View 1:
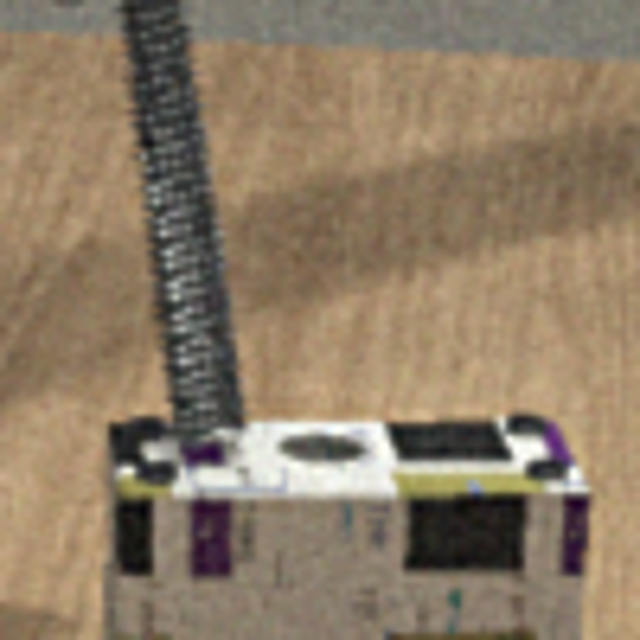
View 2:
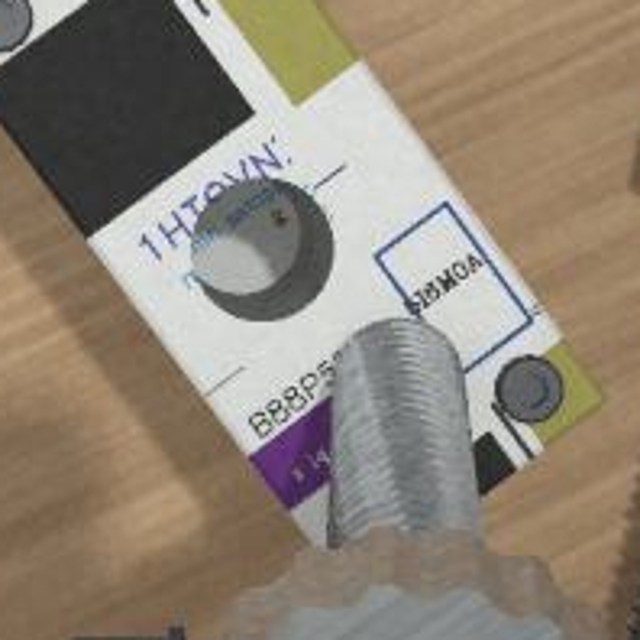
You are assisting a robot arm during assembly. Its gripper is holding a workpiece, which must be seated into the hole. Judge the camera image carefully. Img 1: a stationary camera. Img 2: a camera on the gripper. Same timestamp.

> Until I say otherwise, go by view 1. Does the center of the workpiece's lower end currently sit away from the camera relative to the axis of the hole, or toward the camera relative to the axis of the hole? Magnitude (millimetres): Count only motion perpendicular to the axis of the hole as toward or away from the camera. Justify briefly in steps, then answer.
Tip at (211,436), hole at (321,448)
Gap along the axis ≈ 2.9 mm
Pushed straight in, it lands at (210,456)
Its miss has a component of 11.5 px toward the camera
Scale that way ≈ 2.39 px/mm
Offset = 11.5 / 2.39 = 4.8 mm
Answer: toward, 4.8 mm
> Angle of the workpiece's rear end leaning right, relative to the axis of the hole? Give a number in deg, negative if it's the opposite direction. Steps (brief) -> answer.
Tip at (211,436)
50 mm back along its center line: (161,79)
If it were straight, that would be at (221,88)
The difference has a component of 61.6 px left
At about 7.29 px/mm, that's 61.6 / 7.29 = 8.4 mm
Its rear end leans asin(8.4 / 50) = 10° that way, so its tip points right
Answer: -10
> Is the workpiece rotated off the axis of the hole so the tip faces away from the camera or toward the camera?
toward
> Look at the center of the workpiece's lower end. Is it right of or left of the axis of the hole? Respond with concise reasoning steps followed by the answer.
Tip at (211,436), hole at (321,448)
Gap along the axis ≈ 2.9 mm
Pushed straight in, it lands at (210,456)
Its miss has a component of 110.7 px left
Scale that way ≈ 7.04 px/mm
Offset = 110.7 / 7.04 = 15.7 mm
Answer: left
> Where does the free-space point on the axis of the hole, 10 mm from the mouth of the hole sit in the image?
(324,381)
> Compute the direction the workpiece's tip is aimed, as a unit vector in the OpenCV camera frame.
[0.14, 0.96, 0.24]
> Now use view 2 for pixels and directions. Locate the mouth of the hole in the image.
(262,249)
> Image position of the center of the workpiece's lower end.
(398,377)
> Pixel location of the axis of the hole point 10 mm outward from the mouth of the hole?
(268,253)
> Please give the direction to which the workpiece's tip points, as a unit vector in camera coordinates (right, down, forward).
[0.00, -0.26, 0.97]
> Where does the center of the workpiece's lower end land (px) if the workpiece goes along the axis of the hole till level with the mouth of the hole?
(395,374)
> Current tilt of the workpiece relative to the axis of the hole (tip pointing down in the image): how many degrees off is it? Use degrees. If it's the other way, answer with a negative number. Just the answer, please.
-14
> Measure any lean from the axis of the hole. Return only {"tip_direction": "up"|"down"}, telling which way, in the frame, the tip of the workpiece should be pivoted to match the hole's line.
{"tip_direction": "down"}
